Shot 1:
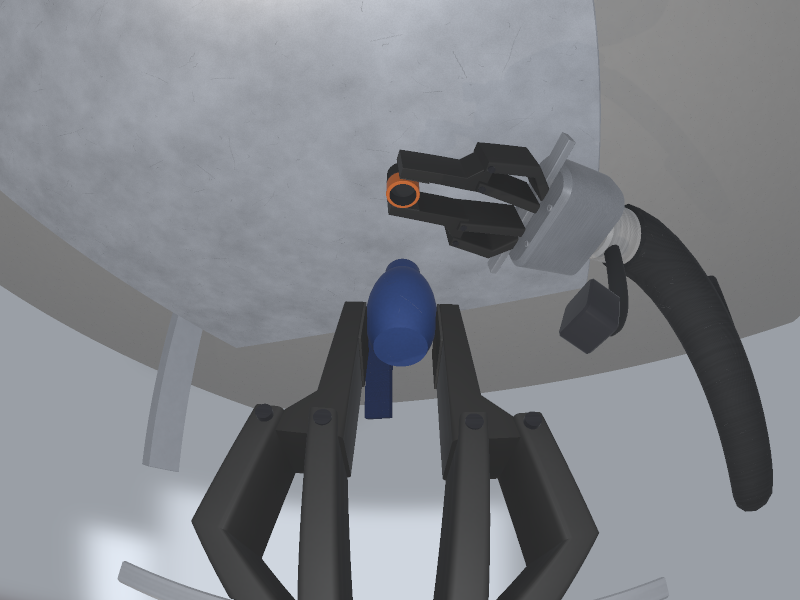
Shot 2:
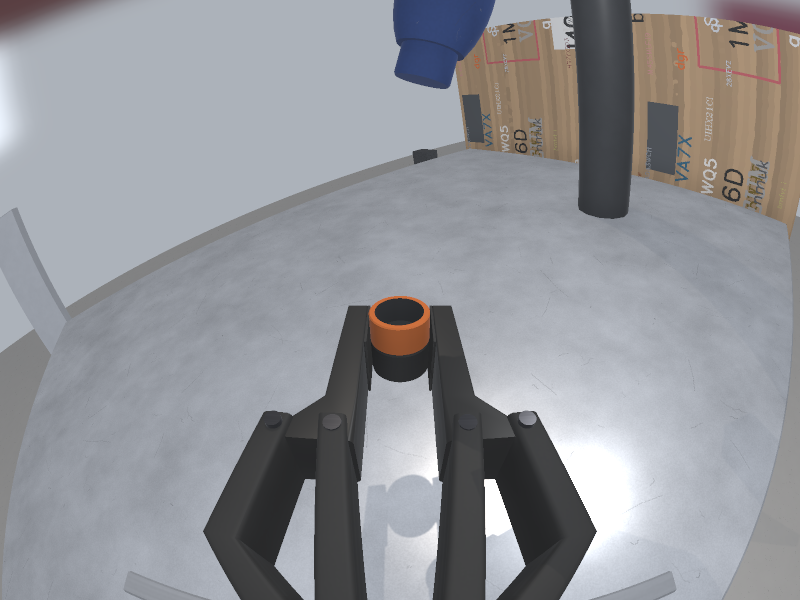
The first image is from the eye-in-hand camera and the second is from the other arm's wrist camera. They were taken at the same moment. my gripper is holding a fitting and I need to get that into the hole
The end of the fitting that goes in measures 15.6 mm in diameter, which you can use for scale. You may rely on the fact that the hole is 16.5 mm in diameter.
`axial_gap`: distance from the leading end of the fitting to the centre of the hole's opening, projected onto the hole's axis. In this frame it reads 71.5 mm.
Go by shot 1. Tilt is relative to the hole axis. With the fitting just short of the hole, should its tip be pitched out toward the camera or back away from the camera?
Out toward the camera
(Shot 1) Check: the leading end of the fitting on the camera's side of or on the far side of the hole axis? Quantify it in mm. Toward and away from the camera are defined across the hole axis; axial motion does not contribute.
Camera's side, 7.9 mm
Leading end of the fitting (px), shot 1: [402, 273]
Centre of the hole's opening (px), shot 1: [402, 195]
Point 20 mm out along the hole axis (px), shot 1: [403, 215]
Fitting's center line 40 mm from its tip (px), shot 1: [400, 332]
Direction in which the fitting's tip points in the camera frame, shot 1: [0.02, -0.59, 0.81]
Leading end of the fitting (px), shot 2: [421, 81]
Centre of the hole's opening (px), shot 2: [399, 311]
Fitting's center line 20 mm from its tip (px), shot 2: [439, 17]
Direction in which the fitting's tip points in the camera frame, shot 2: [-0.24, 0.87, 0.43]
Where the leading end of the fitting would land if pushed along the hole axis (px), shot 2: [421, 306]
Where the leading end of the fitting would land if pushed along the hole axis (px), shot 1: [401, 184]
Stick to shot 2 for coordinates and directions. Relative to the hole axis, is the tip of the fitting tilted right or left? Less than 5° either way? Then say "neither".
Left
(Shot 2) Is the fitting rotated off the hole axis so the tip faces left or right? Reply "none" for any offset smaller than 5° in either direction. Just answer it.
Left
